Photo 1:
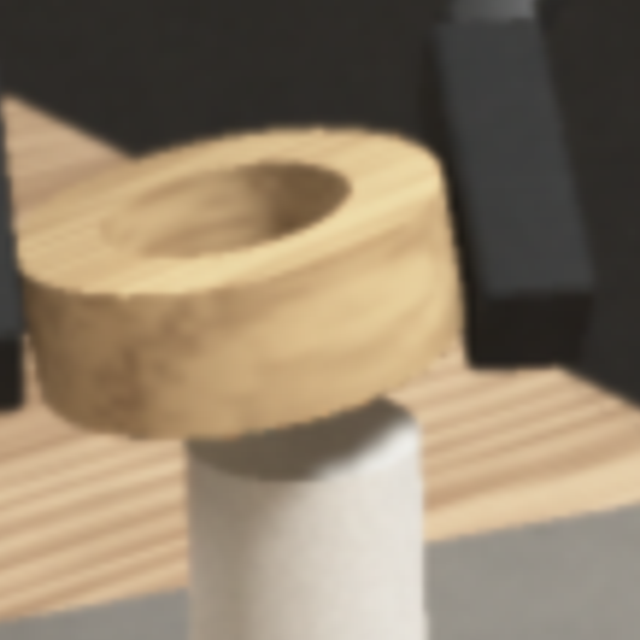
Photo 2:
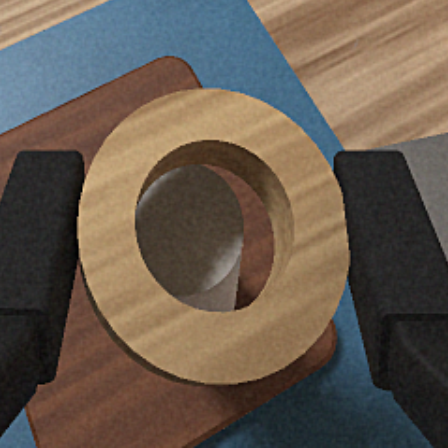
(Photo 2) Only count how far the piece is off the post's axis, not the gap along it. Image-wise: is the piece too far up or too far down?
Too far down
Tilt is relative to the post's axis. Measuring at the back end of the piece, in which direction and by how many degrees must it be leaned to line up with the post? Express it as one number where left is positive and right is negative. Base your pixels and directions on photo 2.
+8°
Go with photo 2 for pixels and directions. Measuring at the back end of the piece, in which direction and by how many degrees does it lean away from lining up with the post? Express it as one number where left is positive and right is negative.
-8°
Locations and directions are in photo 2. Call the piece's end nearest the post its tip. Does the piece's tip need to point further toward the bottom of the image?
Yes
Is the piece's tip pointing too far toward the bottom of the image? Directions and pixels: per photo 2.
No
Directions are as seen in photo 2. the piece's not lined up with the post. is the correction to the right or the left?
to the left
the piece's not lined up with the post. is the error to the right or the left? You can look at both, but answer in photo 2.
to the right
